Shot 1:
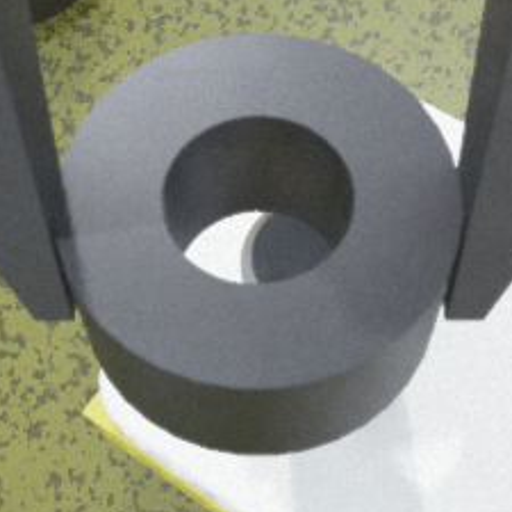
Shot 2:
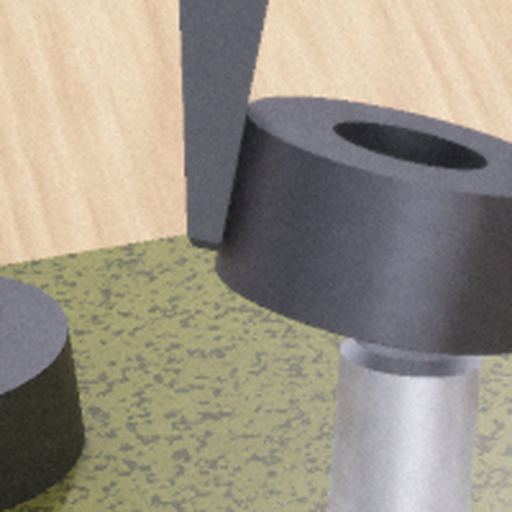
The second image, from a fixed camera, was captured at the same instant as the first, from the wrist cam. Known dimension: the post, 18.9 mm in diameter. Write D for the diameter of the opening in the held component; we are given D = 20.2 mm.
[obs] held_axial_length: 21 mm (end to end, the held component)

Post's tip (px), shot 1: (310, 253)
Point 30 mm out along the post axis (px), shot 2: (429, 120)
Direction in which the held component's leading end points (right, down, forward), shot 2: [-0.24, 0.92, 0.31]
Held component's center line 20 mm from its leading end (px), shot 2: (409, 152)
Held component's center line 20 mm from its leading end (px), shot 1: (258, 201)
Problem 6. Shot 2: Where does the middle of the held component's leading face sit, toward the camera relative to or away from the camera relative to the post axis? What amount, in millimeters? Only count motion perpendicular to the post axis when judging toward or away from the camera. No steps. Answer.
Toward, 7 mm
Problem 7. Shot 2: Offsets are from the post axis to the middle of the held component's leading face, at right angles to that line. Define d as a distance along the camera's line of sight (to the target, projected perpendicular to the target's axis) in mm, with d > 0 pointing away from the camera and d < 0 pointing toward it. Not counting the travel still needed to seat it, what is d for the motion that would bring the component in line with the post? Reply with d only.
7
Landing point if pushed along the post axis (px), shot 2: (372, 356)
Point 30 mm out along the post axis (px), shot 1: (279, 135)
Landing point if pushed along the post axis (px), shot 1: (269, 308)
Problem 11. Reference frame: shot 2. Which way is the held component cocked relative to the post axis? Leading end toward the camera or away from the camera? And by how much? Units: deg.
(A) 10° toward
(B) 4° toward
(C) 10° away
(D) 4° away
B
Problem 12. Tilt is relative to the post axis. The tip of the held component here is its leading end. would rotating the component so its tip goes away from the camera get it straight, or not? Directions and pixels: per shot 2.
yes
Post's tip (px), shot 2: (412, 341)
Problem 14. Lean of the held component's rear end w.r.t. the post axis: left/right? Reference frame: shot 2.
Right
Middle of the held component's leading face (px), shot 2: (376, 301)
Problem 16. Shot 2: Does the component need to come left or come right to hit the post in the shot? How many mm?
Right, 5 mm
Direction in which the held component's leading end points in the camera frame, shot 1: [0.00, 0.47, 0.88]
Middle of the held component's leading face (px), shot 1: (260, 285)
